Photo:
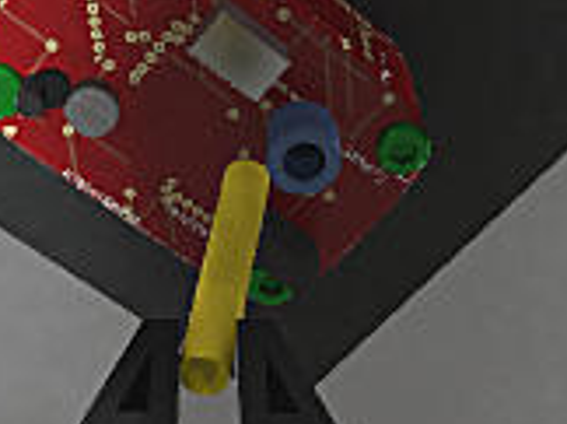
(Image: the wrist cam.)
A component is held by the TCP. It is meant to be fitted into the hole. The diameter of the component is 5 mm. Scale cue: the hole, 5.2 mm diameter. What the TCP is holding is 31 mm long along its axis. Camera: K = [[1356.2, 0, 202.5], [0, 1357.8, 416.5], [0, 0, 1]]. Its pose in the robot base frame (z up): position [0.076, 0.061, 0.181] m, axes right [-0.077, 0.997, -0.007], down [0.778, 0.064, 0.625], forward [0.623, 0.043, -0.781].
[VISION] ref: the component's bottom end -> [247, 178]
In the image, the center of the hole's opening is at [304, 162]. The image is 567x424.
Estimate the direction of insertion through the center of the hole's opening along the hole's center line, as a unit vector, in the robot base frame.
[0.00, 0.00, -1.00]
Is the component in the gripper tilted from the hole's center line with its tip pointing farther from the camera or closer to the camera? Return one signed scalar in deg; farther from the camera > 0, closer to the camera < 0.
-7
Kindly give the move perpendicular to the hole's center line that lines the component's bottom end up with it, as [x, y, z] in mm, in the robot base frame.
[4.1, 7.4, 0.0]
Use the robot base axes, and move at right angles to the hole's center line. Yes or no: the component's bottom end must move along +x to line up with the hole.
Yes
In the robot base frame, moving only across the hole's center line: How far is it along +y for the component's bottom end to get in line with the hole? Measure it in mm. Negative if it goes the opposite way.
7.4
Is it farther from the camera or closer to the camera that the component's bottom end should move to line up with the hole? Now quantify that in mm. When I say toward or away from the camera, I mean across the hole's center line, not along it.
5.3 mm farther
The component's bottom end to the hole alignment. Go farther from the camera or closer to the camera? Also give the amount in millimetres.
5.3 mm farther
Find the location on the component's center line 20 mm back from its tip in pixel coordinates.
[220, 299]
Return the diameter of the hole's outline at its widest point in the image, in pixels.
44
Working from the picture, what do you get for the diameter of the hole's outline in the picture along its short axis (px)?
39
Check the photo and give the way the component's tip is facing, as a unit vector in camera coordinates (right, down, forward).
[0.16, -0.72, 0.68]
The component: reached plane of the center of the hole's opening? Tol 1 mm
No
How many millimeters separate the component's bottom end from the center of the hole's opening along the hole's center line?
12.5 mm
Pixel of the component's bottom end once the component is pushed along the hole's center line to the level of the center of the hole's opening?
[245, 126]
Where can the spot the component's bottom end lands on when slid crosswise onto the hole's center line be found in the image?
[309, 216]
